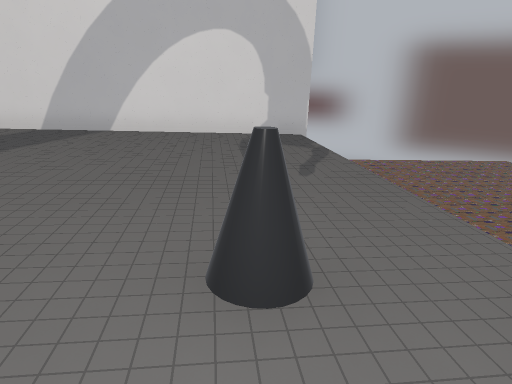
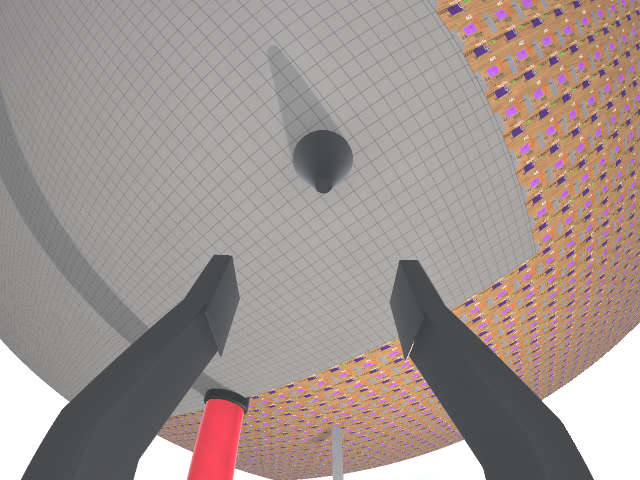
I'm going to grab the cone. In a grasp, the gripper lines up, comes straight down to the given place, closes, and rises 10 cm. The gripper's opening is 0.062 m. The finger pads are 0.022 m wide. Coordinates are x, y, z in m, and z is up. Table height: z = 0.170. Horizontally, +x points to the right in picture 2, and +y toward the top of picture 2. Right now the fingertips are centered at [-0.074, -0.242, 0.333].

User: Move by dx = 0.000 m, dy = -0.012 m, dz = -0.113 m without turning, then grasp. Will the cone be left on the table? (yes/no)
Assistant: yes
